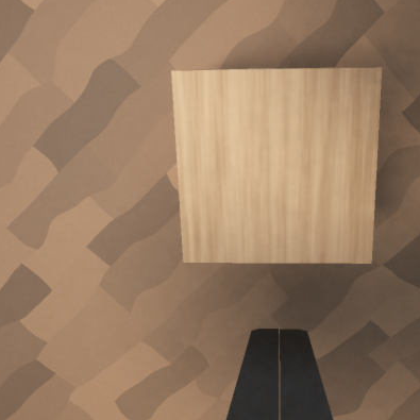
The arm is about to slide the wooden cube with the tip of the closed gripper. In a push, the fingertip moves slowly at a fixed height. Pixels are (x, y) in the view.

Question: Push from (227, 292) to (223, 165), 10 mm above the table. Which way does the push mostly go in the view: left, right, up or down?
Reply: up

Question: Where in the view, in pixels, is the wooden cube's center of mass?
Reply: (276, 152)

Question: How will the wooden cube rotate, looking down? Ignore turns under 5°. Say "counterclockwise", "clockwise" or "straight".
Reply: clockwise
